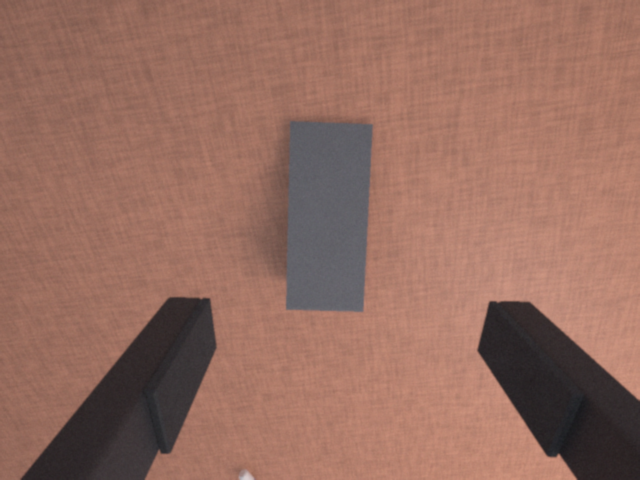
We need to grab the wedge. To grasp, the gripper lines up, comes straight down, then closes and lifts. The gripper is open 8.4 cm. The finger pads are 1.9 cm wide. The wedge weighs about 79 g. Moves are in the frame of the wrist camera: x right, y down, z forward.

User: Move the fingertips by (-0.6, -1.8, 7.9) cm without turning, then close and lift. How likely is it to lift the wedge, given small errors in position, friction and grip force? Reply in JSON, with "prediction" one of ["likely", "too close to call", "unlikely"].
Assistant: {"prediction": "unlikely"}
